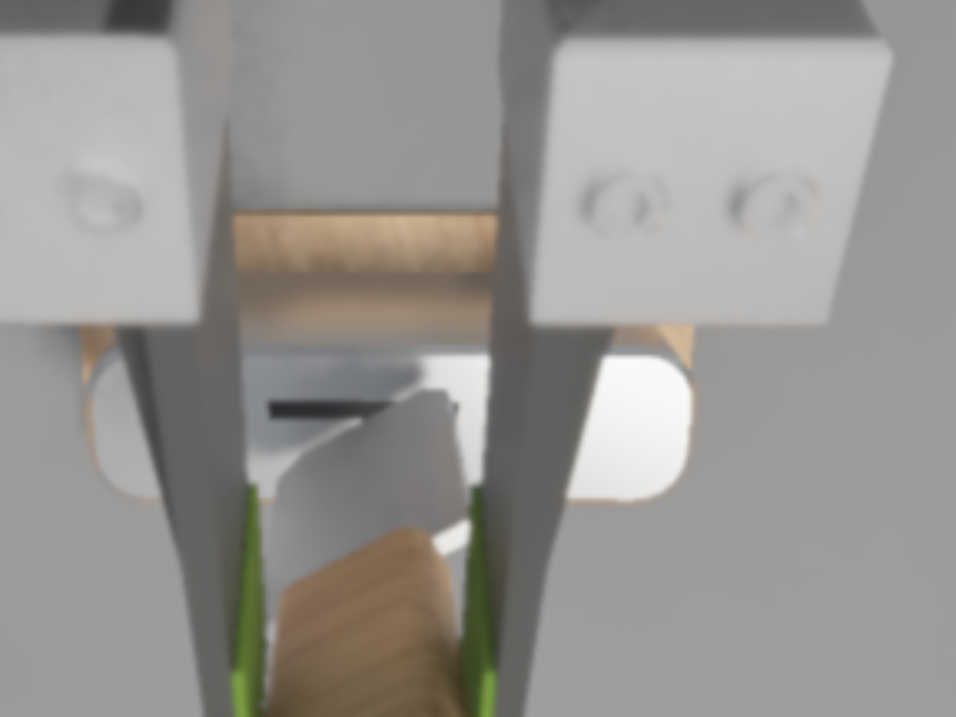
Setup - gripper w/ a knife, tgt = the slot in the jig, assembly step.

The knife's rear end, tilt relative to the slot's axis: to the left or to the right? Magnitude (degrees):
0 degrees

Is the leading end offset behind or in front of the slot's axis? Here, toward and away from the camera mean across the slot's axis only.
behind

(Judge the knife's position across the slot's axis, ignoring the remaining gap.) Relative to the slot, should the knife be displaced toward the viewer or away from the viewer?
Toward the viewer

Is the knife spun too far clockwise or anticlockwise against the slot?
anticlockwise

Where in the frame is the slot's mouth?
[363, 410]

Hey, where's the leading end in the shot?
[364, 423]

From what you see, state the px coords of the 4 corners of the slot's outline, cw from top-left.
[267, 400], [459, 401], [458, 420], [268, 419]

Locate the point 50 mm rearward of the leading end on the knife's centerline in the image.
[364, 551]

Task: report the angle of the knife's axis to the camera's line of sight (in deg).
17 degrees

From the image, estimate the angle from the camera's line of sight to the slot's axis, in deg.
16 degrees

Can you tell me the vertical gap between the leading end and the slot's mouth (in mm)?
3.0 mm

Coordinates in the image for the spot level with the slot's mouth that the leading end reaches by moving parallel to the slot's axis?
[364, 417]

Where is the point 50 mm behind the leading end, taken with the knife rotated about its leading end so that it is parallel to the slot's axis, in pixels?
[364, 551]
